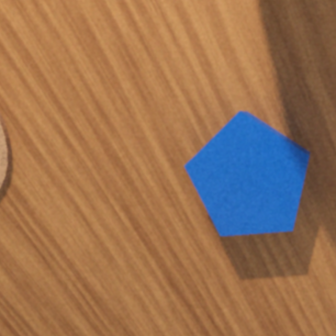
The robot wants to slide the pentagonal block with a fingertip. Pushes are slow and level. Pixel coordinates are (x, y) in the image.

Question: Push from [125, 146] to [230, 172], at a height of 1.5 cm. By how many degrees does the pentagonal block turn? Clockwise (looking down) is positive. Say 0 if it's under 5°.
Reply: 0
